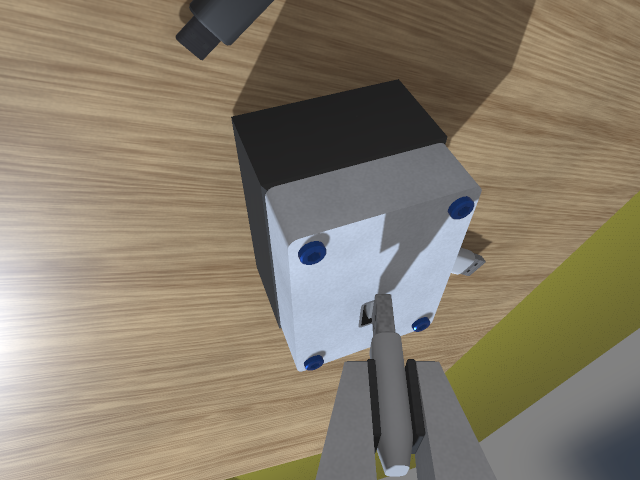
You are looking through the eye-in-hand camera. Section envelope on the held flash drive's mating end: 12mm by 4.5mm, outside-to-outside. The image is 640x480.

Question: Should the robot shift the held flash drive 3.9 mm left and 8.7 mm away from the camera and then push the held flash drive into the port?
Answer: No. Swing the held flash drive's rear end 19 deg right and 8 deg away from the camera, pivoting on its tip. Then make that move, and push it straight in.
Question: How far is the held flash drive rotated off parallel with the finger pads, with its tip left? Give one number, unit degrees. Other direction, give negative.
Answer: 0
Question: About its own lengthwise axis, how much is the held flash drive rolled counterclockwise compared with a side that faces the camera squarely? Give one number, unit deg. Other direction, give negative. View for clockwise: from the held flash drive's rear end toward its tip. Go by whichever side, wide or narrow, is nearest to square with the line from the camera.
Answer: -8
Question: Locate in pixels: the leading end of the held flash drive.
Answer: [381, 305]
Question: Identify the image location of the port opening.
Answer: [370, 313]
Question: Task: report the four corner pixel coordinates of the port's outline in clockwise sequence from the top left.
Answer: [363, 305], [380, 299], [376, 320], [360, 326]
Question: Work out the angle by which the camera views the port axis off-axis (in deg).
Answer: 65 deg
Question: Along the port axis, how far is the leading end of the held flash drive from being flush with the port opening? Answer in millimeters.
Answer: 3.5 mm
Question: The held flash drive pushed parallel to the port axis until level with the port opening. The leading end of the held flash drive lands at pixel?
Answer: [375, 295]
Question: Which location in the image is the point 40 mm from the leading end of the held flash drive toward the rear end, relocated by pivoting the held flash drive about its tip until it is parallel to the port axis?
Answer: [454, 442]
